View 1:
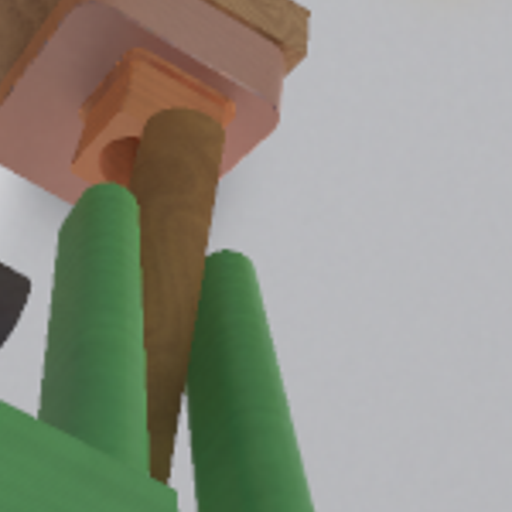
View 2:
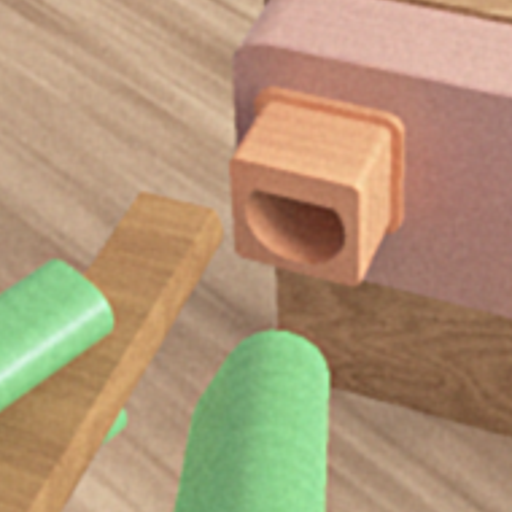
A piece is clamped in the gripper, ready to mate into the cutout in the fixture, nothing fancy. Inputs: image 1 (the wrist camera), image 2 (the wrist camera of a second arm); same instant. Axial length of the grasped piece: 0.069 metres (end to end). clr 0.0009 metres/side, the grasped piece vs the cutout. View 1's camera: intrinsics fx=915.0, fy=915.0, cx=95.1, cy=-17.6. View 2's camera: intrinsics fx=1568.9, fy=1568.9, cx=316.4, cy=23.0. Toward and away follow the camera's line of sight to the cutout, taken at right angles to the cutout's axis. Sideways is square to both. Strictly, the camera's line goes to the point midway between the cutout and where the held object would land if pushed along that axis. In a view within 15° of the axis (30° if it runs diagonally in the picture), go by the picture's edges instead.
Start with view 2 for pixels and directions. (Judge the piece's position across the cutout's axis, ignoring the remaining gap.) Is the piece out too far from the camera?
Yes
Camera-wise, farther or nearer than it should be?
Farther
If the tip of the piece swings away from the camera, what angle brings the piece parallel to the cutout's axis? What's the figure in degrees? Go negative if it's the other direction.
0
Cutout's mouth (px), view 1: [141, 168]
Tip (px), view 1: [185, 139]
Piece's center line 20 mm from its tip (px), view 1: [168, 222]
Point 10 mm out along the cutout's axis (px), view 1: [131, 206]
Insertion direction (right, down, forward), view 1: [0.23, -0.58, 0.78]
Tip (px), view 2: [179, 219]
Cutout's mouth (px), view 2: [295, 223]
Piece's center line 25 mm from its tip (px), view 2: [114, 322]
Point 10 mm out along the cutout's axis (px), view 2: [273, 262]
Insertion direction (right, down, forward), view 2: [0.35, -0.56, 0.75]
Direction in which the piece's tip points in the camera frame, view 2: [0.35, -0.56, 0.75]
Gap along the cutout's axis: 5.8 mm
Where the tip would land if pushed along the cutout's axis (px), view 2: [192, 198]
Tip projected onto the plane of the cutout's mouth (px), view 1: [190, 118]
